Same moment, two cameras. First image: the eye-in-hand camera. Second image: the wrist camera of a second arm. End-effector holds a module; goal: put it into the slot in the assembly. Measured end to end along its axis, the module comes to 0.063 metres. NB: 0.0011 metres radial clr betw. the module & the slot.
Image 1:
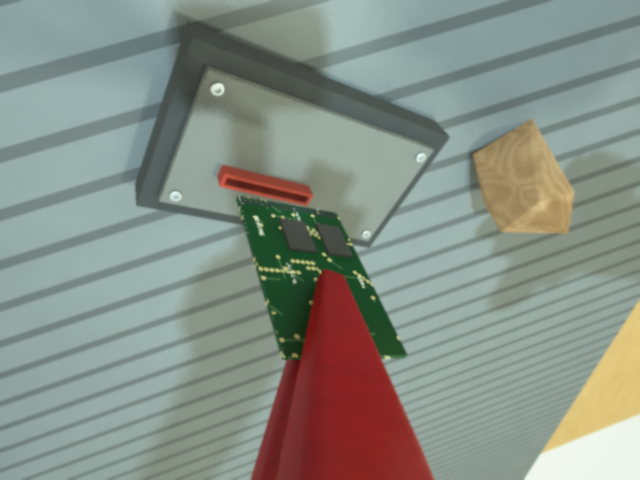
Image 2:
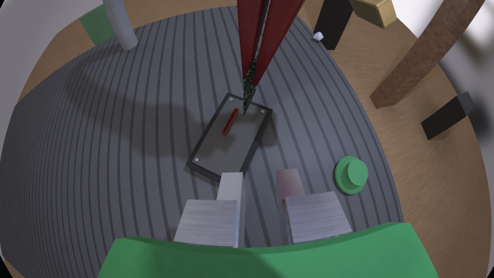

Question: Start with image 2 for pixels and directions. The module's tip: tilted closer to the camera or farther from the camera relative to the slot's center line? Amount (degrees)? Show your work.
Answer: Tip at (249, 102)
50 mm back along its center line: (251, 74)
If it were straight, that would be at (251, 74)
The difference has a component of 0.0 px farther from the camera
At about 0.73 px/mm, that's 0.0 / 0.73 = 0.0 mm
Its back end leans asin(0.0 / 50) = 0° that way
So: 0°
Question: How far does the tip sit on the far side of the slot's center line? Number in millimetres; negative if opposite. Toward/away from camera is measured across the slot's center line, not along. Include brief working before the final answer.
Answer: Image 2: tip at (249, 102), slot at (230, 120)
Image 1: tip at (288, 205), slot at (268, 191)
Let g be the gap along the axis, d the offset away from image 2's camera, and s the offset to the right in image 2
s ≈ 25.8 mm
In image 2 it looks 18.3 mm out along the axis: 0.48 g + 0.87 d - 0.1 s = 18.3
In image 1 it looks 7.3 mm out along the axis: 0.65 g - 0.18 d - 0.74 s = 7.3
Solving: g = 41.0 mm, d = 1.4 mm
So: +1.4
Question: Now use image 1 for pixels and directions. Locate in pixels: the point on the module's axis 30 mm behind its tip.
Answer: (313, 267)
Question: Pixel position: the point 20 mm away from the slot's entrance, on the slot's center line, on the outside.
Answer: (279, 220)
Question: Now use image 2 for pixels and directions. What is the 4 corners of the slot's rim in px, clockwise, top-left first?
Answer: (235, 108), (237, 109), (225, 132), (222, 131)
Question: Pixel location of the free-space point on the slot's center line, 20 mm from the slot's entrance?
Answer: (229, 112)
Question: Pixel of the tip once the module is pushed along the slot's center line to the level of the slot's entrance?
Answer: (248, 118)
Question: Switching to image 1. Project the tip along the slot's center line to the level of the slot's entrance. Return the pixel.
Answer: (263, 142)
